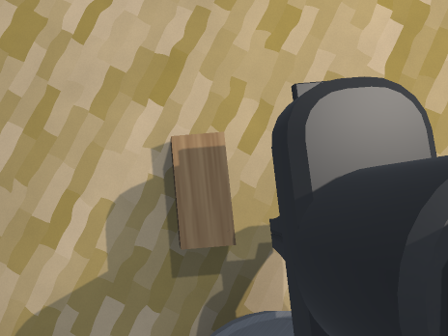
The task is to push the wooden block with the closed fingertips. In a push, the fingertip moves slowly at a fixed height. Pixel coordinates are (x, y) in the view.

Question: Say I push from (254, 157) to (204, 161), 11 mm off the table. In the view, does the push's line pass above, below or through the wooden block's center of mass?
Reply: Above it

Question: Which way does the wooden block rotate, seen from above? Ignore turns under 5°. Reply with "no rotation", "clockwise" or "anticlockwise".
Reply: anticlockwise
